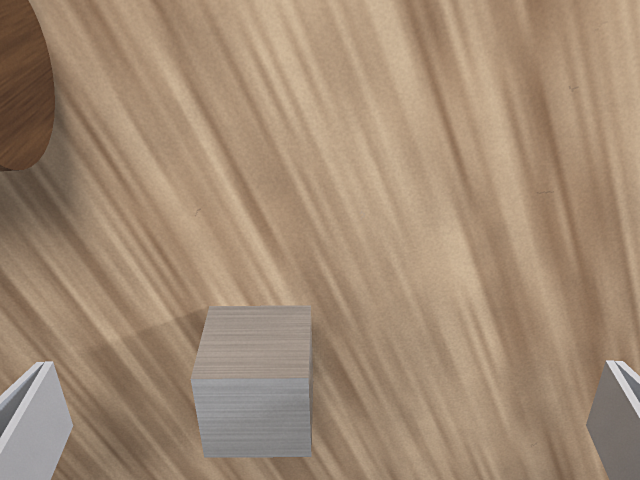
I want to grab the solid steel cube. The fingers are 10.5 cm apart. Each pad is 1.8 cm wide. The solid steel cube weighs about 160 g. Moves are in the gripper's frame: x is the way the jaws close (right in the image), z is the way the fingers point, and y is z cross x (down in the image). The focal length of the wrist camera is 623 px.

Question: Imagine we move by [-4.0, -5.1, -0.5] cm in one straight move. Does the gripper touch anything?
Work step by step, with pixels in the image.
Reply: Path of the gripper's tip: [328, 394] to [56, 174]
Height above the table: 4.3 cm to 4.9 cm
Nothing is in the way.
Answer: No.
